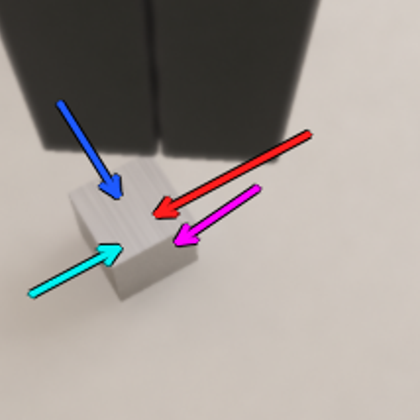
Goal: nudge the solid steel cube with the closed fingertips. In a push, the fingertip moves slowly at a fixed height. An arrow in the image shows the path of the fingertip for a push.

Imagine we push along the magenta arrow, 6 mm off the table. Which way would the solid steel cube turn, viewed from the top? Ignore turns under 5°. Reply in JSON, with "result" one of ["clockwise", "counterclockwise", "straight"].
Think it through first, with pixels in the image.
The push goes from [256, 188] to [177, 242].
In the image, it goes mostly left.
The center of mass is at [135, 227]. Projected to the push's height, it's at [137, 238].
The push's line passes below the center of mass.
Pushing left, below the center of mass, turns it clockwise.
Answer: {"result": "clockwise"}
